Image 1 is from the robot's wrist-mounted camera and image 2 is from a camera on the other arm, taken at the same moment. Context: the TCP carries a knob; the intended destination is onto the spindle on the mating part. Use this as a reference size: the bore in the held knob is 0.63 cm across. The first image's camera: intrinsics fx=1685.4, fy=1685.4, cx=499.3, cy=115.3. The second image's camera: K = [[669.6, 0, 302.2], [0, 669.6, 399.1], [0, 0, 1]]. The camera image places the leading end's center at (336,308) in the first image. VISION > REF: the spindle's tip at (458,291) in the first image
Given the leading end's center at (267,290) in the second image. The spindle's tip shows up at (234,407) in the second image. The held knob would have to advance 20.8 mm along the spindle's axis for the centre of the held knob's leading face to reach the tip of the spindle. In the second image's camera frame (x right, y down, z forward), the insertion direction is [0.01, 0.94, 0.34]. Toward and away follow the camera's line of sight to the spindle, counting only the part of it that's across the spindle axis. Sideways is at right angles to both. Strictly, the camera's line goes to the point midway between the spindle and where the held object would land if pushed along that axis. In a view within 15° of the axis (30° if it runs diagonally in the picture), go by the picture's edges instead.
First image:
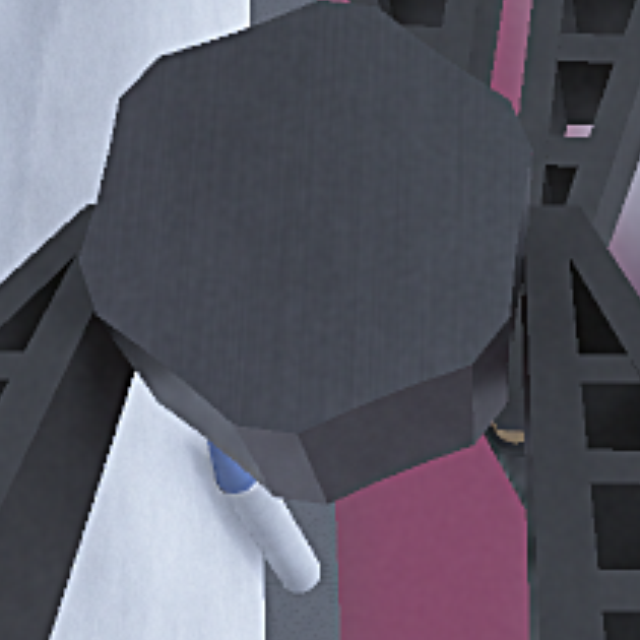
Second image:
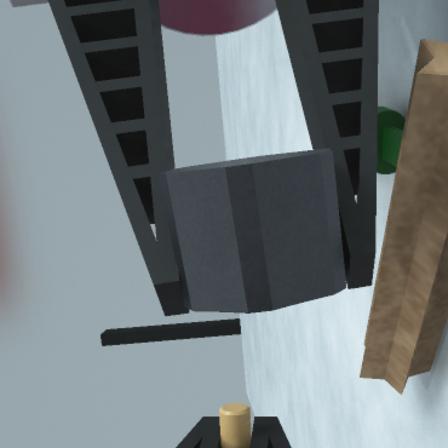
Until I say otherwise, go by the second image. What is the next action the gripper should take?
Tilt the knob's rear end 7° to the right, pivoting on its leading end. Shift the knob 7.1 mm to the left and 7.7 mm toward the viewer. Then slide it straight on.
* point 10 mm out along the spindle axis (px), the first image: (443,258)
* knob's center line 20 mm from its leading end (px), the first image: (314,223)
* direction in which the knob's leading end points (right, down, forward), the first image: [-0.01, 0.41, 0.91]
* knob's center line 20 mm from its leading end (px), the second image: (251,182)
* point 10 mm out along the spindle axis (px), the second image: (232,357)
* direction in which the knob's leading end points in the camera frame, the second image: [0.12, 0.92, 0.37]
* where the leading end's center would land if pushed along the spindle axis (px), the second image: (270,392)
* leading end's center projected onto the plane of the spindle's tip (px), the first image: (380,370)
